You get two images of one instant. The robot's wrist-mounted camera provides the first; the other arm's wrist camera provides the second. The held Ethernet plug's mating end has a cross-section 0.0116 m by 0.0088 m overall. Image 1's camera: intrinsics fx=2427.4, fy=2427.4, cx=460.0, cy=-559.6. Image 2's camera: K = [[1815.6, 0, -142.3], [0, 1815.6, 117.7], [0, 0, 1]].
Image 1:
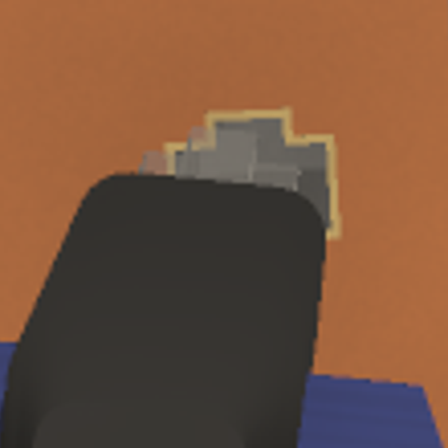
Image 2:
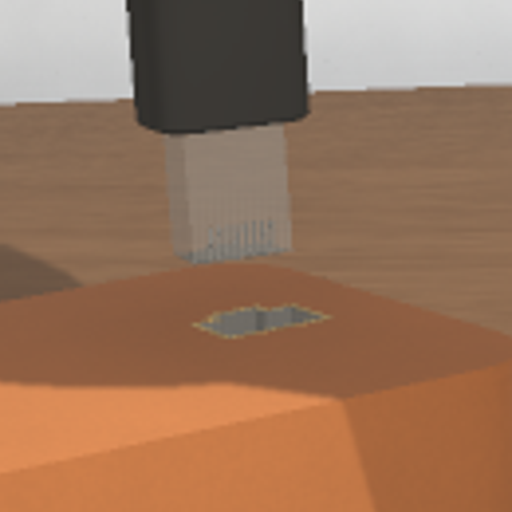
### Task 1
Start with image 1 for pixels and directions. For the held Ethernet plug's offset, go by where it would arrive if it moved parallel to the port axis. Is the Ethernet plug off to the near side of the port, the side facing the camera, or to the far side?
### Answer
near
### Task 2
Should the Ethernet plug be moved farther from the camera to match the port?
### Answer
Yes
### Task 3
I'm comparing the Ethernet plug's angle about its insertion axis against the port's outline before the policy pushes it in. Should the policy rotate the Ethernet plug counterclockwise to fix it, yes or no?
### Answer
Yes.
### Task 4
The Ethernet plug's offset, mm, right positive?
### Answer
-2.3 mm
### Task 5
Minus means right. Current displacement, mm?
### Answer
2.3 mm
